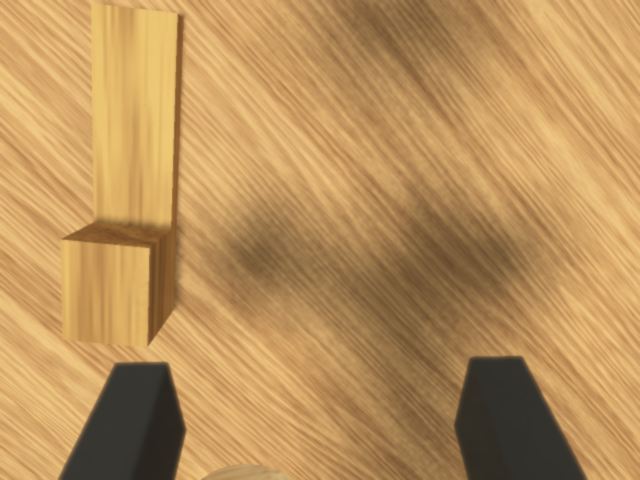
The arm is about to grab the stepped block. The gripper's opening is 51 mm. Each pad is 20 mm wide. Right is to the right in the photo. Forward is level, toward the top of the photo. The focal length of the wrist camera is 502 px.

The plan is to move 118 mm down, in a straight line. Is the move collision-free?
Yes.
